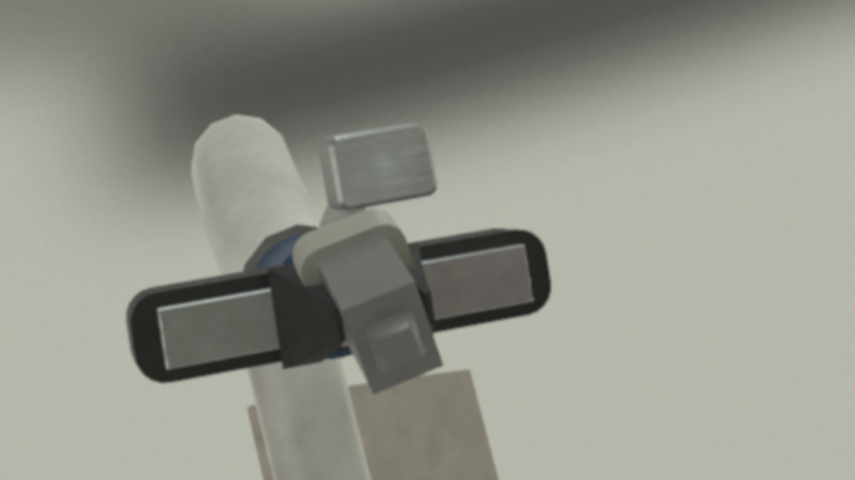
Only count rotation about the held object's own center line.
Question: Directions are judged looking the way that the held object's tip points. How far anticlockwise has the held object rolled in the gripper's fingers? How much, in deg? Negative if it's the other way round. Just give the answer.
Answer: -14
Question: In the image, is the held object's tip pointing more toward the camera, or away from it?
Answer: toward
